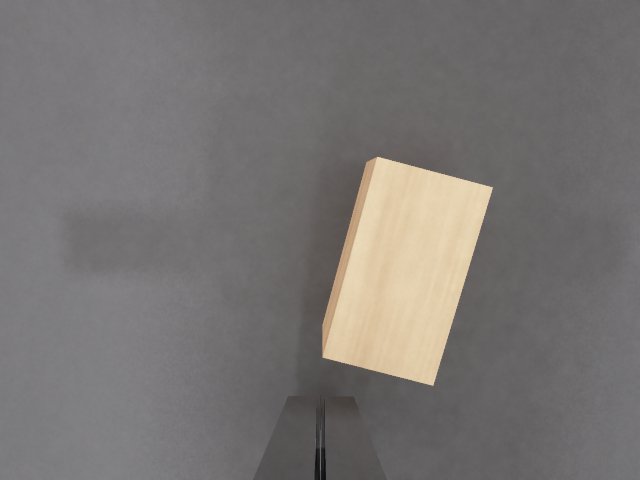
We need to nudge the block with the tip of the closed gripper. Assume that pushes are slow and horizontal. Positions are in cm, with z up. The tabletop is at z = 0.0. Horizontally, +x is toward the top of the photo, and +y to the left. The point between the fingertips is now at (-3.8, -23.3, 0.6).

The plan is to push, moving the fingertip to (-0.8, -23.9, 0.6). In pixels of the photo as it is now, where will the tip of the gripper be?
(343, 310)

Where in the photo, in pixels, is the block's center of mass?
(397, 264)

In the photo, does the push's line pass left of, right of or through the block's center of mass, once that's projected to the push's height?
Left of it

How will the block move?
It slides, and turns clockwise by about 5° (seen from above).
